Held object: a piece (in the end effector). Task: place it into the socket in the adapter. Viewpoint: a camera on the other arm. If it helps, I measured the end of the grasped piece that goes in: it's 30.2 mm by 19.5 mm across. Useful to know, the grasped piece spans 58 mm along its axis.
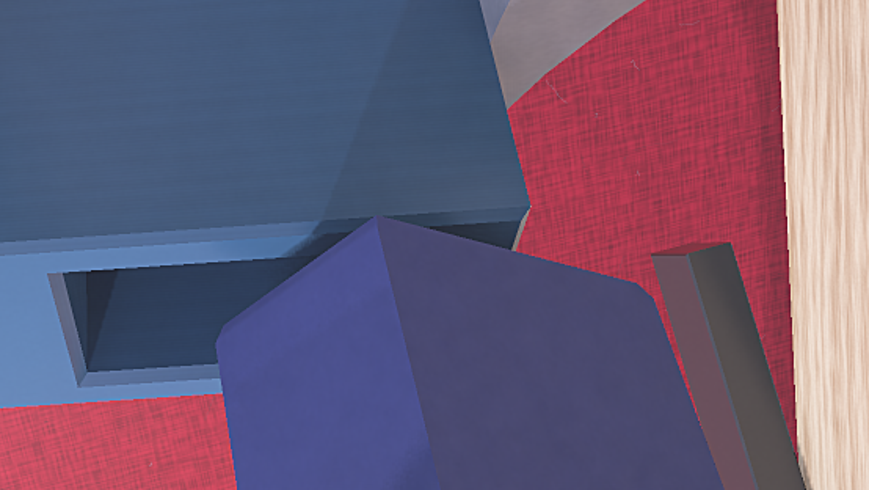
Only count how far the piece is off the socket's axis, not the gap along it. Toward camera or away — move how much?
4 mm away from the camera.
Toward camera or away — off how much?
4 mm toward the camera.
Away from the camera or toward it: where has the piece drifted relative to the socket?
Toward it
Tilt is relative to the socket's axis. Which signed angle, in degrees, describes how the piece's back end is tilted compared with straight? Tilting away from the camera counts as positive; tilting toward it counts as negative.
+2°
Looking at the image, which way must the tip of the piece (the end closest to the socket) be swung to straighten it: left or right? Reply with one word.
right
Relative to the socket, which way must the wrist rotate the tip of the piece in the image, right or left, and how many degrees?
Right, 4 degrees
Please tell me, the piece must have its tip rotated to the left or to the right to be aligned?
To the right.
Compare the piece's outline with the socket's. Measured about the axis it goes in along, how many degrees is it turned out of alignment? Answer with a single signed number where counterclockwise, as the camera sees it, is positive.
-37 degrees
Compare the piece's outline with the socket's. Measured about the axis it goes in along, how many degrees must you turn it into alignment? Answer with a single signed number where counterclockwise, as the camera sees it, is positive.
+37 degrees
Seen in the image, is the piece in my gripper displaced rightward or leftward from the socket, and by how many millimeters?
Rightward, 15 mm
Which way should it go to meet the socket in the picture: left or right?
Left
